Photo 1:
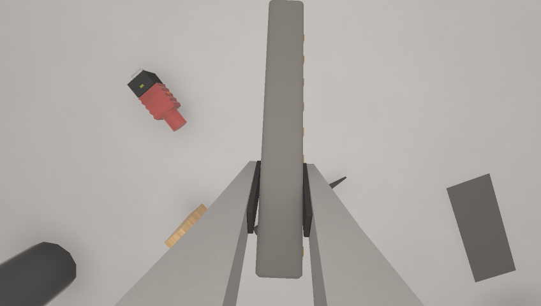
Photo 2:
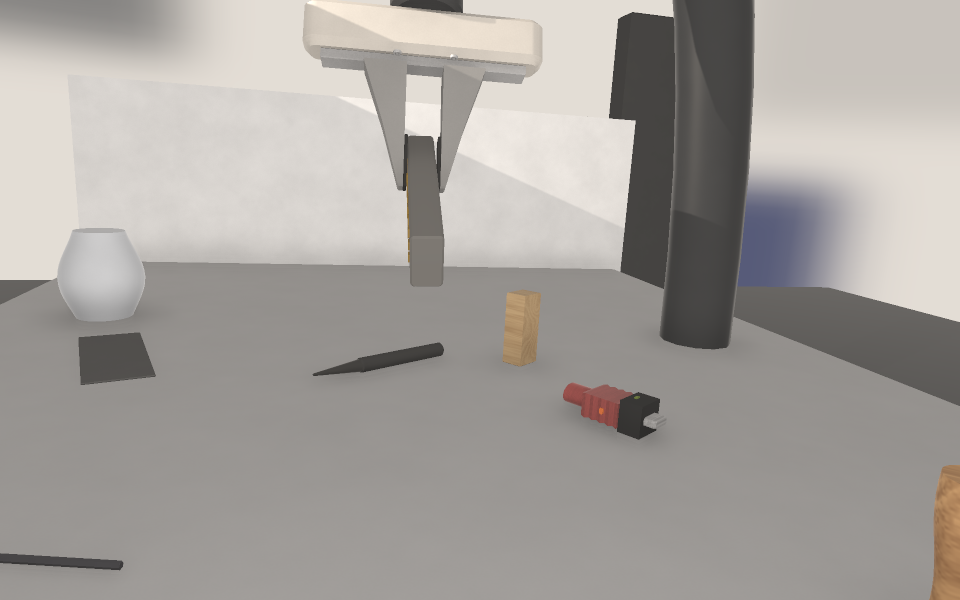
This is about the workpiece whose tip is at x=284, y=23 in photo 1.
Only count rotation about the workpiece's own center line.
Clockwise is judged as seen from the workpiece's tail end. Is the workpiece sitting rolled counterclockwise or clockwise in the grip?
Clockwise
